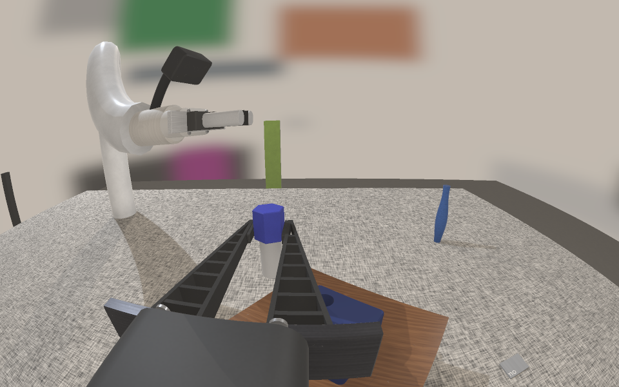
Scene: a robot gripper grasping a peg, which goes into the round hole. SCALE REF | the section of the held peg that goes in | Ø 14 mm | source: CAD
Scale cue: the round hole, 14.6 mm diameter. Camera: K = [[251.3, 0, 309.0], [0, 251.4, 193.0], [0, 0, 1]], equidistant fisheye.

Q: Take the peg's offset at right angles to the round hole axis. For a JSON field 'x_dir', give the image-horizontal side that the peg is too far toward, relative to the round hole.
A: left
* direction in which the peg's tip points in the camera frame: [0.00, 0.96, 0.27]
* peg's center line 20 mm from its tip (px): (270, 247)
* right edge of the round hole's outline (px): (333, 299)
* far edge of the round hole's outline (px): (323, 294)
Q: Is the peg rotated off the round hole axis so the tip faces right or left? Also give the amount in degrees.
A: 0 degrees
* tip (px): (272, 272)
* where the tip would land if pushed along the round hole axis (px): (275, 301)
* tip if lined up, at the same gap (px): (325, 271)
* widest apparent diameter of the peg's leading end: 20 px
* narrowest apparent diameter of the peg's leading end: 11 px
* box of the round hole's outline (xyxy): [314, 294, 334, 306]
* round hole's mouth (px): (324, 300)
